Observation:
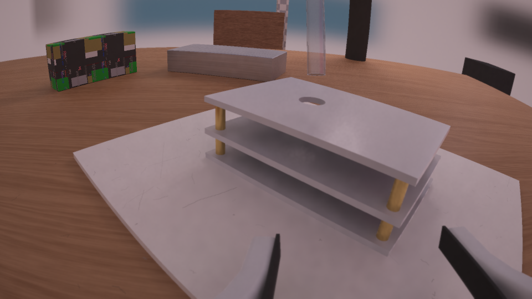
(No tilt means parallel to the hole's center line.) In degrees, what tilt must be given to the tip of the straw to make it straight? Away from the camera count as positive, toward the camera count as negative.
+19°
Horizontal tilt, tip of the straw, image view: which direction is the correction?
Left
